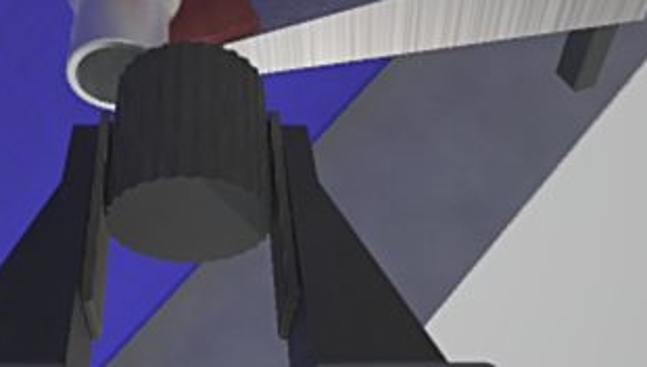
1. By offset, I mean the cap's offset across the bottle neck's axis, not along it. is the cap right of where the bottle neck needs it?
yes

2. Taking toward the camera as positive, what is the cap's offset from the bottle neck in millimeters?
0.9 mm

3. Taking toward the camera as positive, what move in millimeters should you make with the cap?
-0.9 mm
